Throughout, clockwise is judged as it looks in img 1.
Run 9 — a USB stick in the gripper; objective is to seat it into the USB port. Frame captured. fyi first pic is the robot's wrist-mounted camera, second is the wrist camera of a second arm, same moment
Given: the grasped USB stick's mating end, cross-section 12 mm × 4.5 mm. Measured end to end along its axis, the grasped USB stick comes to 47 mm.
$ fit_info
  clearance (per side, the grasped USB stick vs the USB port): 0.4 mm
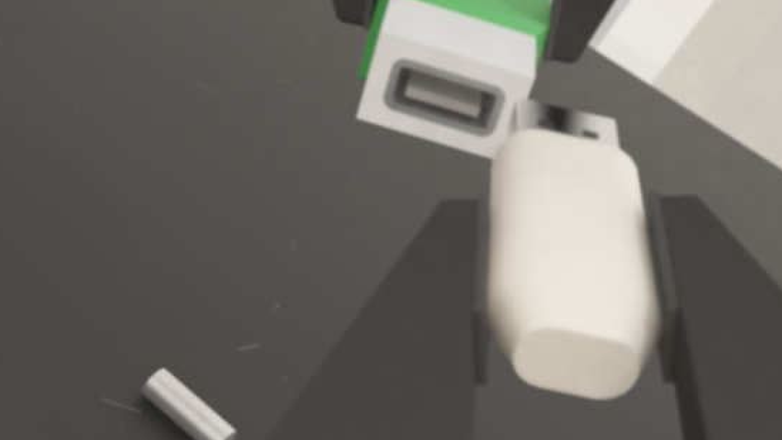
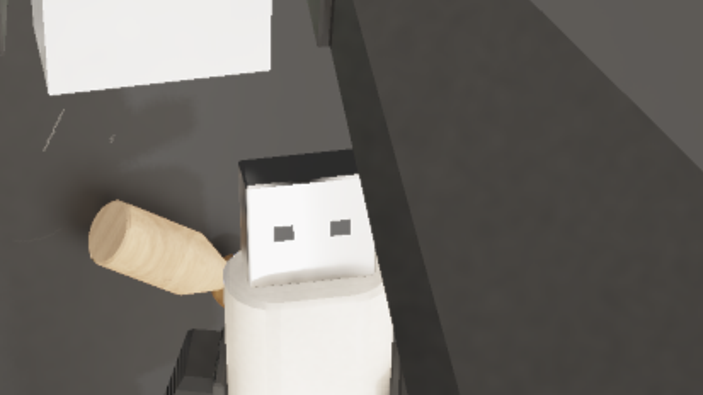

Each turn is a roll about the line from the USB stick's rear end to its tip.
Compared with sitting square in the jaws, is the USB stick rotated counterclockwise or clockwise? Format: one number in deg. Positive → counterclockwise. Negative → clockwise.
-16

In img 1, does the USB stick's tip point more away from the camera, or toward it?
Away

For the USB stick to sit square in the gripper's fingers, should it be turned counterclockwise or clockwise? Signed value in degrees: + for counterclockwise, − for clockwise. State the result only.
16
